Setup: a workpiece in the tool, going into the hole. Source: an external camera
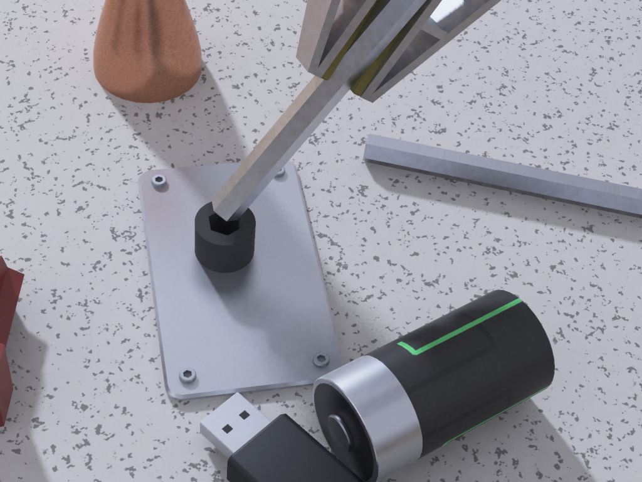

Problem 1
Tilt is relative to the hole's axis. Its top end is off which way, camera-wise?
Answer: Away from the camera.
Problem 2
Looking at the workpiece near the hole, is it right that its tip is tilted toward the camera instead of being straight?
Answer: Yes
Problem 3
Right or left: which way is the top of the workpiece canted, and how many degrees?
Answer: Right, 32 degrees
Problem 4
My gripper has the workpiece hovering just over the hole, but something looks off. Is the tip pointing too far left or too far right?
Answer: Too far left.
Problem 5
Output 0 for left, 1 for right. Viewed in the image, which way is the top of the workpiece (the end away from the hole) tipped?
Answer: 1
